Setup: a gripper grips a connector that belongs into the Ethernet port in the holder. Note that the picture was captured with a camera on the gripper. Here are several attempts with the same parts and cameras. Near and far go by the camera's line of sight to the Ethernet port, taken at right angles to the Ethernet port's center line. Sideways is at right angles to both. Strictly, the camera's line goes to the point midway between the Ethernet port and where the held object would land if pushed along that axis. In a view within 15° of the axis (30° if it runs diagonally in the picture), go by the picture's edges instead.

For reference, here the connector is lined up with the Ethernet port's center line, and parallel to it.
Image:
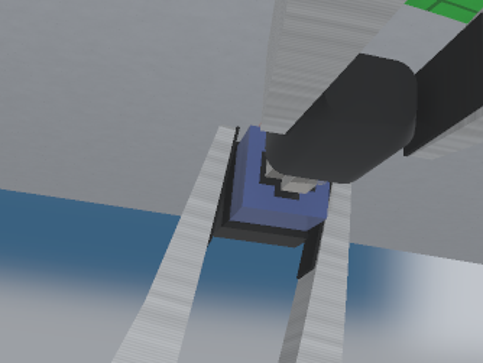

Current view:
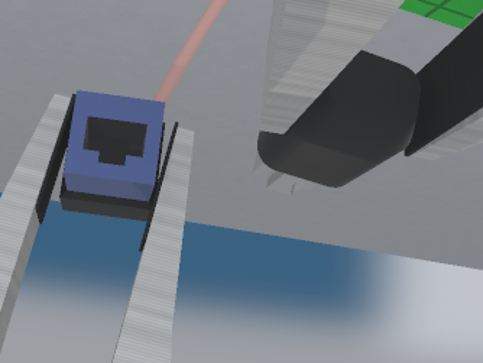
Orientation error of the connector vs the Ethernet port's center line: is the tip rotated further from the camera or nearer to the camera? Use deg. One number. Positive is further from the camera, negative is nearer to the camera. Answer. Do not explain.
-1
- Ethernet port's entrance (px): [115, 136]
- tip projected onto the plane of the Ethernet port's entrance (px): [279, 169]
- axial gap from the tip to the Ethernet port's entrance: 2.6 mm

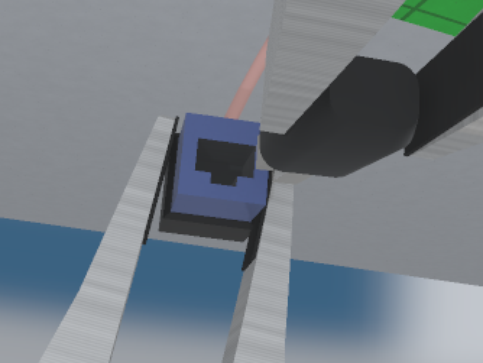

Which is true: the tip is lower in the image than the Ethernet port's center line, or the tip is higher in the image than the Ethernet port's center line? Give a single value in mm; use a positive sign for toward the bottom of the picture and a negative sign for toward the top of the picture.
0.7

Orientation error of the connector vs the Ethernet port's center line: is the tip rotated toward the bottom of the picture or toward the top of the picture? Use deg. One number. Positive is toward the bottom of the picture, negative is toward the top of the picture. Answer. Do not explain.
-5
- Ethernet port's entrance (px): [225, 158]
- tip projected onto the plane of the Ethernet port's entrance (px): [279, 162]
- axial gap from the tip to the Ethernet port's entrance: 4.4 mm

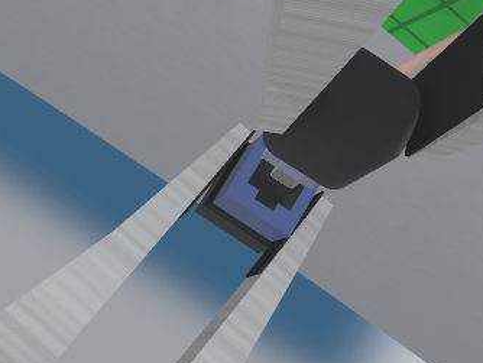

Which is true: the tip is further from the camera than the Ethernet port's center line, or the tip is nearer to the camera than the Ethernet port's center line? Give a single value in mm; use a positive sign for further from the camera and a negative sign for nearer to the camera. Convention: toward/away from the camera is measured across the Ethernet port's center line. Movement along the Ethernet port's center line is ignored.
-1.9

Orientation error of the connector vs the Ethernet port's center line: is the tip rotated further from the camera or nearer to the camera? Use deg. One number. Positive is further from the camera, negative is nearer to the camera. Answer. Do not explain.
0
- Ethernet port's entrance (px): [276, 184]
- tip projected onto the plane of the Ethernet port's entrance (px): [263, 178]
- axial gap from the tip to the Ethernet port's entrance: 23.5 mm

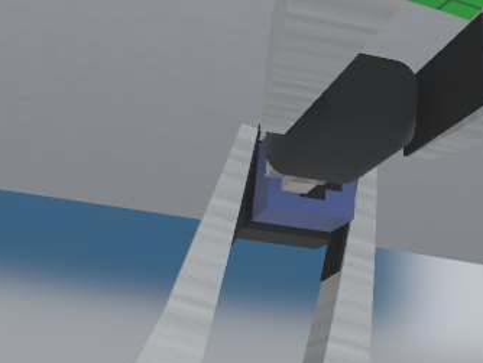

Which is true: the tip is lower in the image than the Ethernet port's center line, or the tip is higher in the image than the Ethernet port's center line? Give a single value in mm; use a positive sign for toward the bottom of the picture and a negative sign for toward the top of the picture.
-1.0

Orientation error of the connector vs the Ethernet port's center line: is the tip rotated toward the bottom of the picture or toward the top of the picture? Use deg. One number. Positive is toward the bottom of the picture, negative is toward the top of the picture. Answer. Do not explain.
0
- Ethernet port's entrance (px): [314, 170]
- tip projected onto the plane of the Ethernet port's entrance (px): [295, 165]
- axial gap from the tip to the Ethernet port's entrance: 0.2 mm

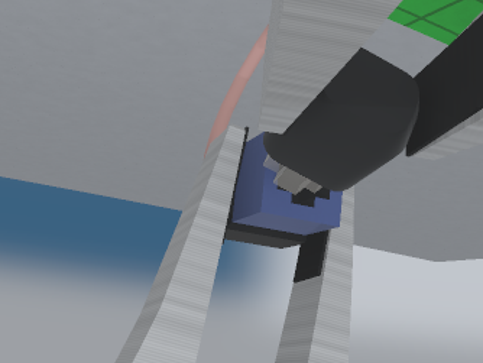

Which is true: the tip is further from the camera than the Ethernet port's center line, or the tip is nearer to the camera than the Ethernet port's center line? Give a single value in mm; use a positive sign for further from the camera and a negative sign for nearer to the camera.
-2.5

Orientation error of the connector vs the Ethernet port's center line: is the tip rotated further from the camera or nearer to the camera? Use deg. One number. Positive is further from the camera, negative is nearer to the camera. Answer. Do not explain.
9
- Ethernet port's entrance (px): [305, 178]
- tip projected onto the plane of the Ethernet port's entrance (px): [289, 167]
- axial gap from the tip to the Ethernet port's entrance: 2.9 mm

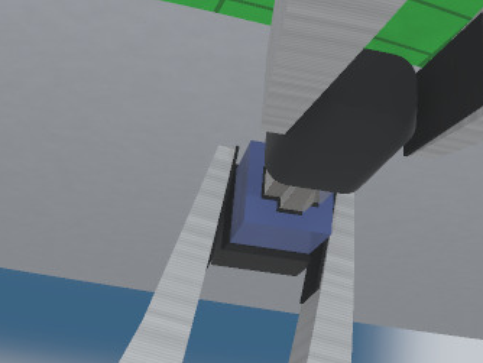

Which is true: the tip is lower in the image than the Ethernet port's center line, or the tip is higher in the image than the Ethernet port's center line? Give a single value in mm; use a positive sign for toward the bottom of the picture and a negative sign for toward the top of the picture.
0.1

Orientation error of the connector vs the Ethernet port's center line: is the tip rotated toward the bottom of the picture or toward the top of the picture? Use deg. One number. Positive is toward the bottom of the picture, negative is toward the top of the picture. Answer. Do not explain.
0
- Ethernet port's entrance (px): [291, 186]
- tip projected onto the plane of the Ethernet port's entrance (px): [291, 187]
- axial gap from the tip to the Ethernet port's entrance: 2.2 mm

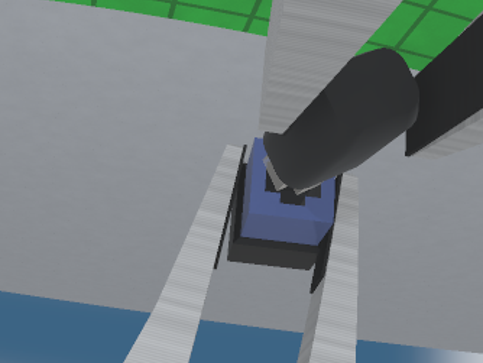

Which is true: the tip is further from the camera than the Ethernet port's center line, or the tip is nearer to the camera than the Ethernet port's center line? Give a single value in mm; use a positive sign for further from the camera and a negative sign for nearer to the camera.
-1.3

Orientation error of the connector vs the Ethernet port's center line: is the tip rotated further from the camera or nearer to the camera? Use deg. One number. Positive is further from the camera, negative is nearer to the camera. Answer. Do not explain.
6
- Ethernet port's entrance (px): [293, 179]
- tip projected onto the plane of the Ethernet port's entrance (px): [287, 182]
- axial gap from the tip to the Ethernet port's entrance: 9.2 mm
